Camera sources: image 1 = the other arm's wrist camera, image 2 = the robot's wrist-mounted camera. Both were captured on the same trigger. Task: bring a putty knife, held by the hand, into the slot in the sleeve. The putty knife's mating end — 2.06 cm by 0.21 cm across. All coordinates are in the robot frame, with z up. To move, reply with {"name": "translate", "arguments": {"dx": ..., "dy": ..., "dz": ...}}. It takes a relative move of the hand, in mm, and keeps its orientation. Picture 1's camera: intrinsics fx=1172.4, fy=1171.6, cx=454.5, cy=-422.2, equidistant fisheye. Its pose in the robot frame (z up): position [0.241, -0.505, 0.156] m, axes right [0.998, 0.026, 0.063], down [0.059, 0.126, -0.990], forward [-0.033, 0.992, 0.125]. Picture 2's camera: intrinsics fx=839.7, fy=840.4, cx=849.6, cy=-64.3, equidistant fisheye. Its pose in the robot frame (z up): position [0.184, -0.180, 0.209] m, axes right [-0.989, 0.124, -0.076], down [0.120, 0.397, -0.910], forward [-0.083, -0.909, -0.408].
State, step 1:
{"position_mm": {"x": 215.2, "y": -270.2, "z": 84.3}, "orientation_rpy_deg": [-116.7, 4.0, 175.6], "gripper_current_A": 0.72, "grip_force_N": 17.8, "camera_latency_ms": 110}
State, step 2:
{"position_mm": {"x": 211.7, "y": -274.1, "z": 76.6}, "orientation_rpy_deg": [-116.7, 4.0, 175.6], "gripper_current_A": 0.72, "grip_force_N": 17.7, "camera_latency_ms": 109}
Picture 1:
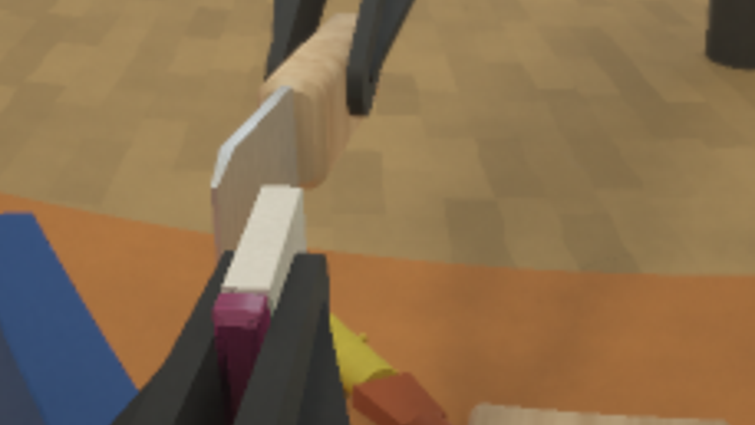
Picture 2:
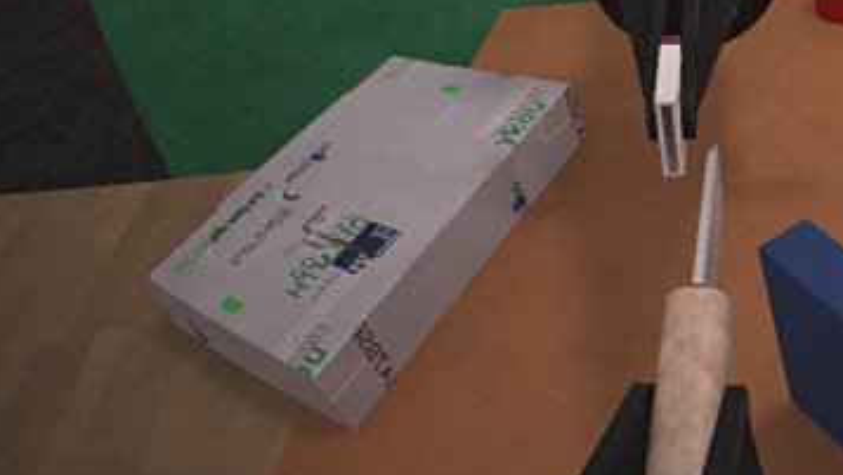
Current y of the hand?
-274.1
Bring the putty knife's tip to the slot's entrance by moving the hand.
{"name": "translate", "arguments": {"dx": 12.3, "dy": -11.0, "dz": 1.2}}
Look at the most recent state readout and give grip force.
17.7 N
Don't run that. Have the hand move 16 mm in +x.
{"name": "translate", "arguments": {"dx": 16.0, "dy": 0.0, "dz": 0.0}}
